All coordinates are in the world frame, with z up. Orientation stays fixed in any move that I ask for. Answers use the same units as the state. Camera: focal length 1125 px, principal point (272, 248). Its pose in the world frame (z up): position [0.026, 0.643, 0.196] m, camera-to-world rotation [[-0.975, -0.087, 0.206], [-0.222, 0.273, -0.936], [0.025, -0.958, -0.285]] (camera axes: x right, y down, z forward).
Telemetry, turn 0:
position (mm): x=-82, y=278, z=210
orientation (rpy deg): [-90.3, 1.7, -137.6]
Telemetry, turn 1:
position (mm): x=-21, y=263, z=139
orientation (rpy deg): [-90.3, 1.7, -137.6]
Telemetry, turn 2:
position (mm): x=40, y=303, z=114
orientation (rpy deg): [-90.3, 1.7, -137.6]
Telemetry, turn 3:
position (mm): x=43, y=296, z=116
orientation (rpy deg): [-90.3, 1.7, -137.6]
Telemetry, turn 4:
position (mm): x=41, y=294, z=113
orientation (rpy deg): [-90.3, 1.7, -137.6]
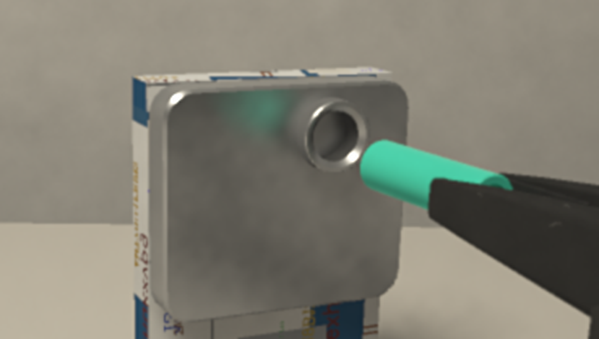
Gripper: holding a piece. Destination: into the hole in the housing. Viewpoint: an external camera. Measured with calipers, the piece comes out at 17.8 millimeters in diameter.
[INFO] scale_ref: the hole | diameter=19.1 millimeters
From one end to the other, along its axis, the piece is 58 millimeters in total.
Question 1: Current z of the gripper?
113
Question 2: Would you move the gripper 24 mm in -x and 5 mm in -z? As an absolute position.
x=17, y=294, z=108
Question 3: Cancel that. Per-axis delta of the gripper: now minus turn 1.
x=62, y=31, z=-26
